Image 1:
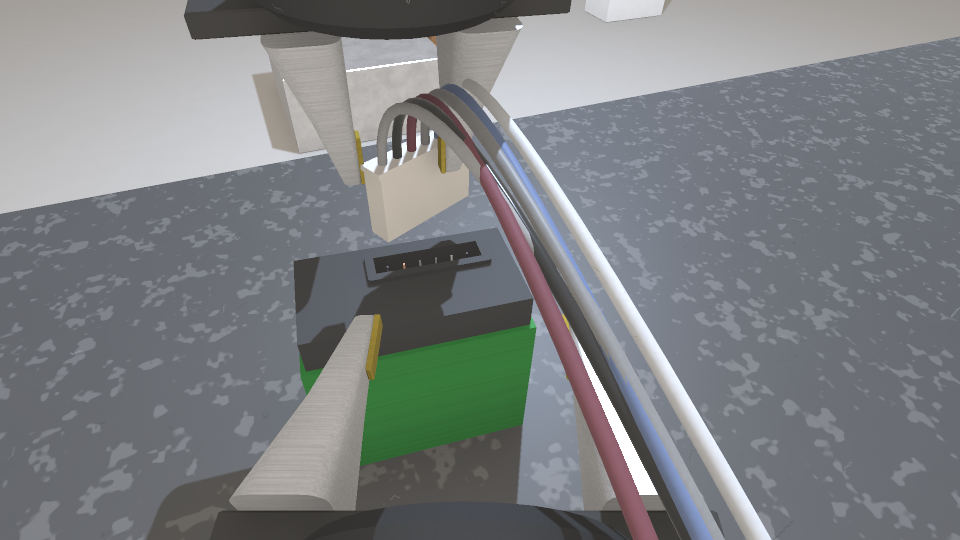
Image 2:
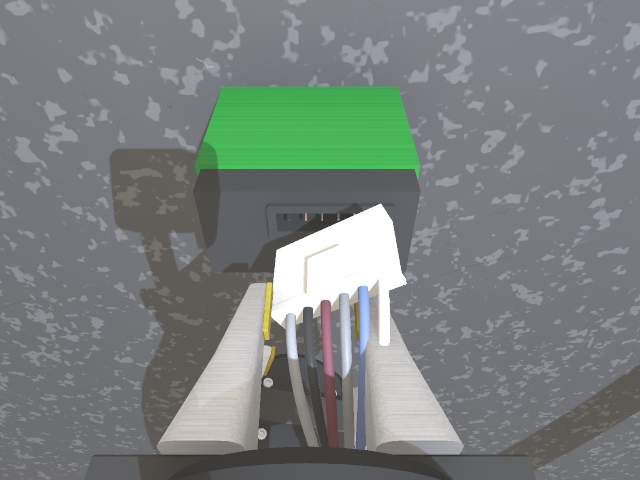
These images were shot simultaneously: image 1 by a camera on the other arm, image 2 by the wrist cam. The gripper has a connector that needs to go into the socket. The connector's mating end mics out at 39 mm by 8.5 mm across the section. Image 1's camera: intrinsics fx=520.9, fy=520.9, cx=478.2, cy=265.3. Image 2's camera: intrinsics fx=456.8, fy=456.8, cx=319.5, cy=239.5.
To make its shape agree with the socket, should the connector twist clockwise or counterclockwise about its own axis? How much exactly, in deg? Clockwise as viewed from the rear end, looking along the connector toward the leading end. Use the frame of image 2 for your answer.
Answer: 31 degrees clockwise

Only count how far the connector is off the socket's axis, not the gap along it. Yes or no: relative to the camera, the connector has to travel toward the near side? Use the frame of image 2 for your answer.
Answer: No

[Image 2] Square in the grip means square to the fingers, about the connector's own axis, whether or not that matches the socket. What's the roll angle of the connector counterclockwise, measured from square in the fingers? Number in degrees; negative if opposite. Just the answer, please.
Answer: 31

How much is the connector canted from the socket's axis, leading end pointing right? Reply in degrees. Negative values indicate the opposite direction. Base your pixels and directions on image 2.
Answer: 0

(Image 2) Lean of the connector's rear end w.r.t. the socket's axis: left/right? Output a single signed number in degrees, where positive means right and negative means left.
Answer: 0
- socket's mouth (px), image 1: (427, 256)
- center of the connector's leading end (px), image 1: (422, 213)
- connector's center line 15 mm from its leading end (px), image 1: (420, 177)
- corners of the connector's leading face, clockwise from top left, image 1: (372, 232), (452, 187), (468, 196), (388, 243)
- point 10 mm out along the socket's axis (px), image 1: (426, 235)
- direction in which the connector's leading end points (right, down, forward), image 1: [-0.02, 0.74, 0.67]
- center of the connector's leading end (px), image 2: (332, 235)
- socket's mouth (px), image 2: (330, 222)
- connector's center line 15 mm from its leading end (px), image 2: (333, 268)
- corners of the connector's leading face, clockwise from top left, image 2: (276, 249), (380, 202), (392, 220), (290, 264)
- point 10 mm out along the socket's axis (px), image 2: (331, 241)
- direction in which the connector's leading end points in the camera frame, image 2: [0.00, -0.68, 0.73]
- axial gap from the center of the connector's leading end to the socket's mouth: 14.7 mm
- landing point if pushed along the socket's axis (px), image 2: (331, 207)
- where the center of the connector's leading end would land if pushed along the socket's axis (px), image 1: (424, 244)
